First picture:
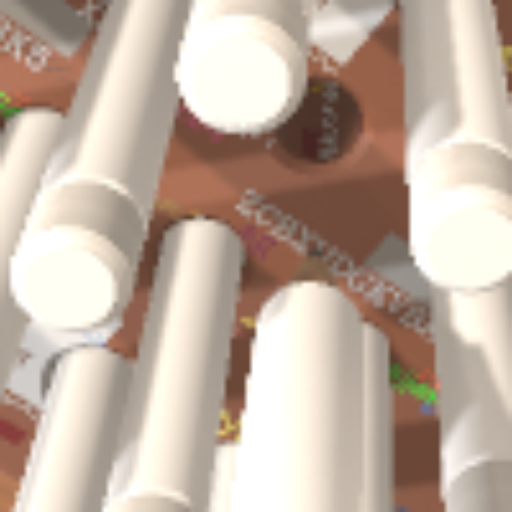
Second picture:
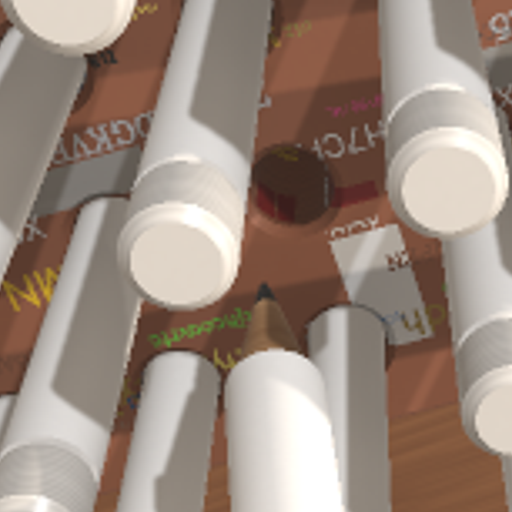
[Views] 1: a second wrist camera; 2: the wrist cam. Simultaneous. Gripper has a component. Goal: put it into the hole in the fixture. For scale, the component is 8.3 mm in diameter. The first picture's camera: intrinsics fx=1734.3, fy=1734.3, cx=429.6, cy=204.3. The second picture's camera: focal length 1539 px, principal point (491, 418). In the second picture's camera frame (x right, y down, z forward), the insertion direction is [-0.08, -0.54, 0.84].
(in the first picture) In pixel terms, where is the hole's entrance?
(317, 126)

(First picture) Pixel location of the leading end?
(315, 251)

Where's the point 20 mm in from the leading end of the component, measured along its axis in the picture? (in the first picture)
(308, 350)

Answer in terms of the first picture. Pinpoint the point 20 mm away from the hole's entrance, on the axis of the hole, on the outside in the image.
(311, 222)

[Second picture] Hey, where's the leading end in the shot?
(264, 286)

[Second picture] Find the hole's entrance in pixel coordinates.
(291, 191)

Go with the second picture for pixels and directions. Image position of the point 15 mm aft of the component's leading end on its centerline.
(273, 381)

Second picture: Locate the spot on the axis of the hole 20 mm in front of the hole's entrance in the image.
(284, 282)

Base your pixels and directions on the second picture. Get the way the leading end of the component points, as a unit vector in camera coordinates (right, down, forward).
[-0.17, -0.60, 0.78]

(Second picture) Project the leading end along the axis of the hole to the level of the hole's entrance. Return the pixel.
(273, 185)

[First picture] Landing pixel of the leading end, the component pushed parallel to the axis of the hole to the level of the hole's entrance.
(322, 143)

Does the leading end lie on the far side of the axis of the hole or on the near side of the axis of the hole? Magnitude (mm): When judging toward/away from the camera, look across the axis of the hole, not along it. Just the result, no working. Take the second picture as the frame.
near side, 0.5 mm

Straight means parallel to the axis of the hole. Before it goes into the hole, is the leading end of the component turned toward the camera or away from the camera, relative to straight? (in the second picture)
toward

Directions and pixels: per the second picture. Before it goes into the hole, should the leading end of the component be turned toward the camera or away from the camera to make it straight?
away

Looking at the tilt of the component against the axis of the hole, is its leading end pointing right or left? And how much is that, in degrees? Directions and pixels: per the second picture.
left, 6 deg
